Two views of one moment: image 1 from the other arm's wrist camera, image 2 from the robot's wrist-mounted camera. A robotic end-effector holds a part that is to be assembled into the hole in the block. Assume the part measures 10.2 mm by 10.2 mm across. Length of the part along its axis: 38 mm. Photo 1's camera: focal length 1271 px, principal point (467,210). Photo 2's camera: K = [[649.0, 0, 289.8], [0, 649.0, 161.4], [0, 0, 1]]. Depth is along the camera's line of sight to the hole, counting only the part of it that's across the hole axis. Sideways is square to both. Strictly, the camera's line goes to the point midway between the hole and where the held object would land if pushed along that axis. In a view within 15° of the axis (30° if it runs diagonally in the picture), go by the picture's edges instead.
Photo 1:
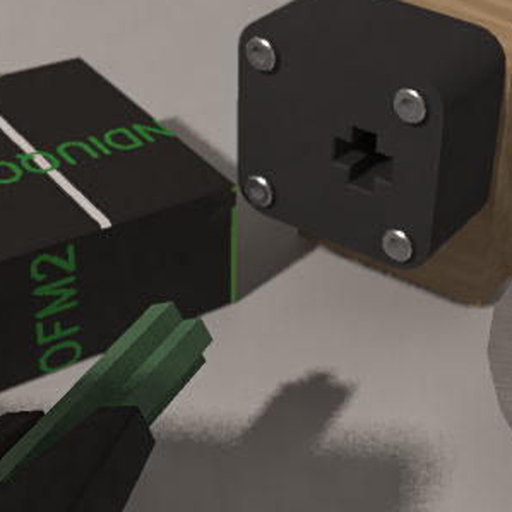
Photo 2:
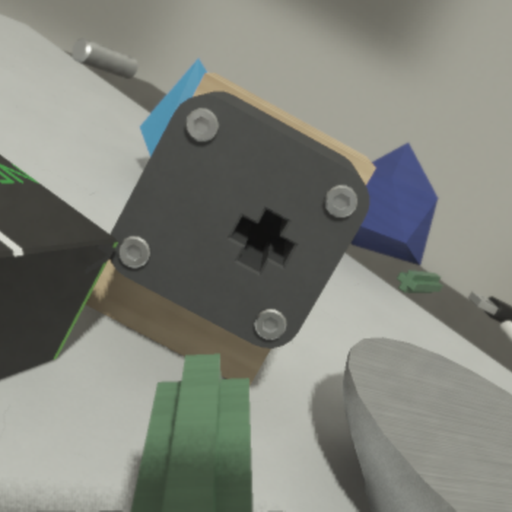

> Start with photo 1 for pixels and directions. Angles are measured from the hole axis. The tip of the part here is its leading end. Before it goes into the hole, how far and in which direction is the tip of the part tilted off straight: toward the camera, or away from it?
3° away from the camera

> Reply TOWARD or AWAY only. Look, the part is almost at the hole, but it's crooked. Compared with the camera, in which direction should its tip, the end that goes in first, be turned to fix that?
TOWARD

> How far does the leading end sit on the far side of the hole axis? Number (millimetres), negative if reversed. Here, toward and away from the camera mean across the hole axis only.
6.0

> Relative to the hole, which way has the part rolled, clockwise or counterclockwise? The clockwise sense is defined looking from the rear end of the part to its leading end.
counterclockwise

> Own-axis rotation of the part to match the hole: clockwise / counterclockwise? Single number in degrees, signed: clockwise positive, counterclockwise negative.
29

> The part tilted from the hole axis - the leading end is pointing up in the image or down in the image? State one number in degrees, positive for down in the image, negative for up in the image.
-7

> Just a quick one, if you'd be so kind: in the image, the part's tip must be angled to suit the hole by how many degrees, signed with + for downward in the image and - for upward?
+7°
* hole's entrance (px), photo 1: (361,160)
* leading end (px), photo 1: (181,330)
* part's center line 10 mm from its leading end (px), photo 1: (141,374)
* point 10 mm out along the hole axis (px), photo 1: (327,186)
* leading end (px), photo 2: (204,392)
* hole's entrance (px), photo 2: (262,241)
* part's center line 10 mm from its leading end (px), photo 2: (199,450)
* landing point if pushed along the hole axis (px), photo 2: (239,271)
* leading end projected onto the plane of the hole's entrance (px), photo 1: (353,194)

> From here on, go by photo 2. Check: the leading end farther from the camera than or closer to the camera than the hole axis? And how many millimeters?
6.5 mm farther
